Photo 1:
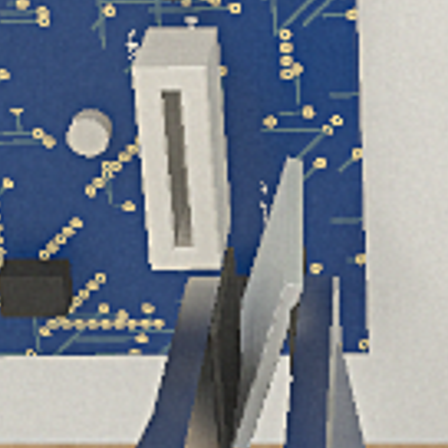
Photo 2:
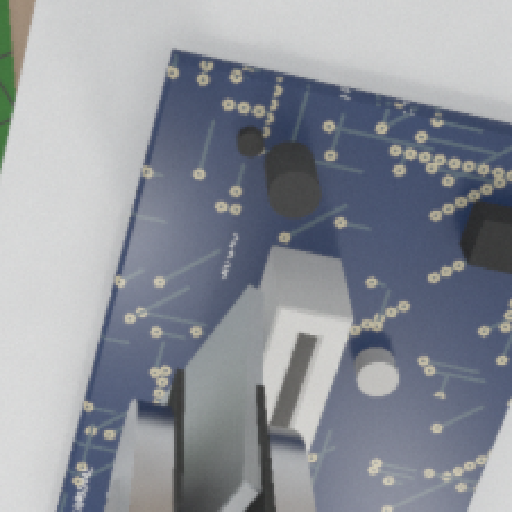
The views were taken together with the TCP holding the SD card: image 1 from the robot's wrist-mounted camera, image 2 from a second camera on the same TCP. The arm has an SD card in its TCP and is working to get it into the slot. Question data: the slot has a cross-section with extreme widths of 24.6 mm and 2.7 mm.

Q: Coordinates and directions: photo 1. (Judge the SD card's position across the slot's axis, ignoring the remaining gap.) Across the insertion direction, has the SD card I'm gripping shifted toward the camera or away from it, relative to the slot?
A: It has shifted away from the camera.
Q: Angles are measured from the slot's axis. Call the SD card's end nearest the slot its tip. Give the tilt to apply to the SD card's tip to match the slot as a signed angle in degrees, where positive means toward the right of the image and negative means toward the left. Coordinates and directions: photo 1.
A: +3°
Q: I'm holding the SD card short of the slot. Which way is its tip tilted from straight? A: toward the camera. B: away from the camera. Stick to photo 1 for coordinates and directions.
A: B
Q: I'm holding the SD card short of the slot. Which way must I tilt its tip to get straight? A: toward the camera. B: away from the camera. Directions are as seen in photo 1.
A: A
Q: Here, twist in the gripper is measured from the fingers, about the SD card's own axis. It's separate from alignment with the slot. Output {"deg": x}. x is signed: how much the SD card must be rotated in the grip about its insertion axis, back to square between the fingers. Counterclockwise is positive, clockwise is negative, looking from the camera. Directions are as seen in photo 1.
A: {"deg": 19}
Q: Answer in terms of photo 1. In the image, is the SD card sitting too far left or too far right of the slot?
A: Right
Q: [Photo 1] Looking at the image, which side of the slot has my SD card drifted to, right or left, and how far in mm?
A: Right, 15 mm
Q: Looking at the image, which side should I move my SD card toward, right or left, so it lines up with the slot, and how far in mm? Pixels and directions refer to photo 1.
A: Left, 15 mm
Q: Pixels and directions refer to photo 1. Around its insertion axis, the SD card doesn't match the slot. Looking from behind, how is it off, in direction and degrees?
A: Clockwise by 19°
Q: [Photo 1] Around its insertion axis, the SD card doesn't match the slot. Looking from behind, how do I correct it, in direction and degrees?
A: Counter-clockwise by 19°
